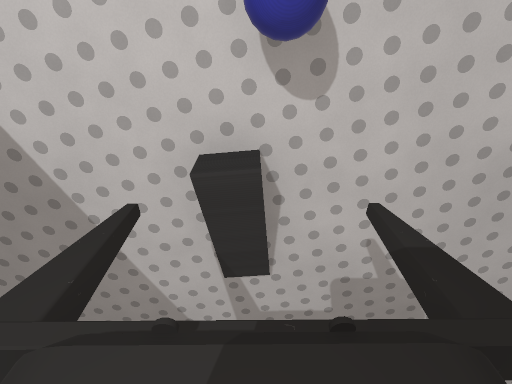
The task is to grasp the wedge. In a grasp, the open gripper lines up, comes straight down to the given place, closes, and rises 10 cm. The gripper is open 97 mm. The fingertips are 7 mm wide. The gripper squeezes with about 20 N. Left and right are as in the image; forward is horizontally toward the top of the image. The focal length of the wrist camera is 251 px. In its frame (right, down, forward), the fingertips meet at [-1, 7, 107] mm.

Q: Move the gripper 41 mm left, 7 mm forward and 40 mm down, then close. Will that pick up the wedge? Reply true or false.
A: false

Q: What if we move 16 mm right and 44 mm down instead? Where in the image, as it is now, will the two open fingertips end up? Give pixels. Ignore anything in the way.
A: [197, 165] and [365, 165]

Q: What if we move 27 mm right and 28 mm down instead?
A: [213, 178] and [398, 177]

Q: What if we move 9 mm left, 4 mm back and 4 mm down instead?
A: [123, 210] and [340, 210]

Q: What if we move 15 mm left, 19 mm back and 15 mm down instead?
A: [130, 222] and [318, 222]

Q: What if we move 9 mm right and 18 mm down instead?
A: [172, 188] and [371, 187]
